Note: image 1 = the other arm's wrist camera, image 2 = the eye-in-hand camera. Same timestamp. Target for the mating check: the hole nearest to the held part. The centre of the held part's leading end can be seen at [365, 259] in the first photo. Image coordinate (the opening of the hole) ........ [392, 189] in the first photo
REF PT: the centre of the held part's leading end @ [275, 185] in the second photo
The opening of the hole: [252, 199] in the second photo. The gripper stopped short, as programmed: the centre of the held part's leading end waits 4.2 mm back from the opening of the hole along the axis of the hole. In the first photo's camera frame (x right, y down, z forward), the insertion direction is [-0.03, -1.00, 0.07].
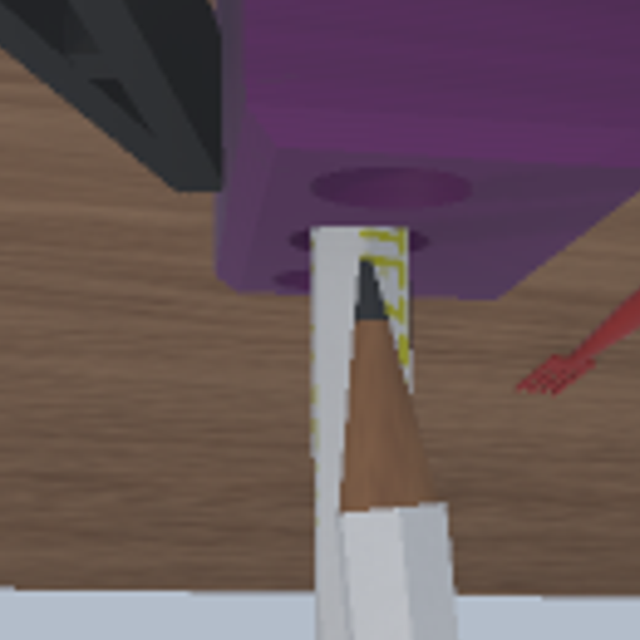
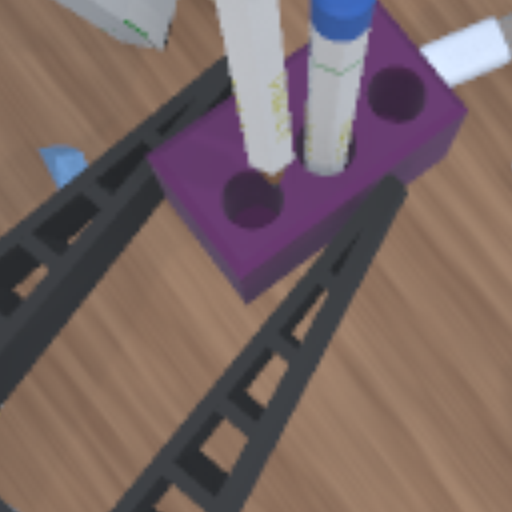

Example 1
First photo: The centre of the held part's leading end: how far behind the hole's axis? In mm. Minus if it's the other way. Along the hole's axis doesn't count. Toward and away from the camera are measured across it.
4.3

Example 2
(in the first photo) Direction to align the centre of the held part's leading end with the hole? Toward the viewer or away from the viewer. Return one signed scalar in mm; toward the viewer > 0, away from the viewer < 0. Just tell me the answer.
4.3

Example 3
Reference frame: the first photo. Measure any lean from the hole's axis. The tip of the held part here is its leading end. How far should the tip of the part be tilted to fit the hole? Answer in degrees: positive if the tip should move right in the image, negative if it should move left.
+5°

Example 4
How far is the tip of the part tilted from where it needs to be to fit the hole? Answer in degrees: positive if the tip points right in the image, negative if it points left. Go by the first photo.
-5°
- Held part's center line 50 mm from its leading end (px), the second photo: [258, 74]
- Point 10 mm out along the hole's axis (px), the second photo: [250, 186]
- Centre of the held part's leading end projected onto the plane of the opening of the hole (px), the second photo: [275, 190]
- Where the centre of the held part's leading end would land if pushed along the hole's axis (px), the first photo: [364, 203]

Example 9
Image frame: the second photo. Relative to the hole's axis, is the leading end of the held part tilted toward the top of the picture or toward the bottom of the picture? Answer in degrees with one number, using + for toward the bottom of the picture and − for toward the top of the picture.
4
